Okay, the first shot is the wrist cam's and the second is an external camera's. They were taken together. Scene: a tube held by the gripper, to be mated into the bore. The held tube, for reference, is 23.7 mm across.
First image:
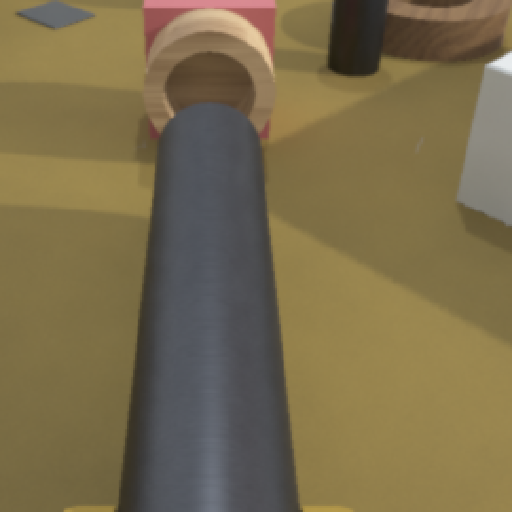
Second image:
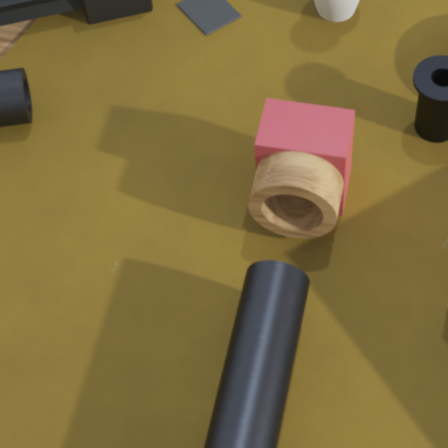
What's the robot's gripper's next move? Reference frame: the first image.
It's lined up and straight, so slide it straight in.
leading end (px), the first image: [209, 150]
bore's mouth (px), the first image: [209, 95]
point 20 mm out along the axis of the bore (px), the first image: [209, 131]
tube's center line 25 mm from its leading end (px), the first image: [209, 209]
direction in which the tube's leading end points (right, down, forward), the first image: [0.00, -0.58, 0.81]
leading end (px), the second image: [278, 277]
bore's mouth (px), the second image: [292, 212]
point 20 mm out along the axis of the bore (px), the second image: [282, 256]
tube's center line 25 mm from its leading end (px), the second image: [264, 338]
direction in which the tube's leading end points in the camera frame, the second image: [0.18, -0.79, 0.58]
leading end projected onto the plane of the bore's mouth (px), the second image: [292, 212]
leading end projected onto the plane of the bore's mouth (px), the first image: [209, 95]
